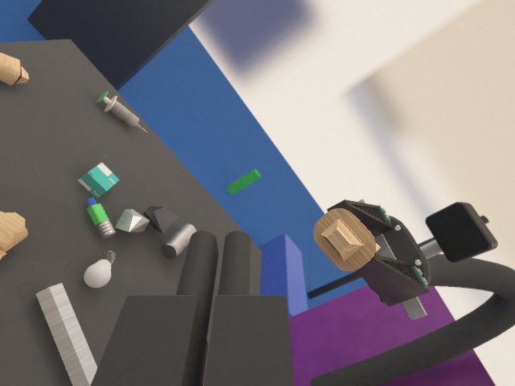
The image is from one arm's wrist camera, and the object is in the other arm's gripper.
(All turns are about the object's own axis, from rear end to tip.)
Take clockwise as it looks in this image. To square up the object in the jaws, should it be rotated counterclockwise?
No

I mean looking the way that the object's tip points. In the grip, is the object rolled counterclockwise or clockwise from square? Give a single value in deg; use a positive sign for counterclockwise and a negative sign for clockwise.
-14

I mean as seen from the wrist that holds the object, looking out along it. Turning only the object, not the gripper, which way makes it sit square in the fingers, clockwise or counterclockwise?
Counterclockwise
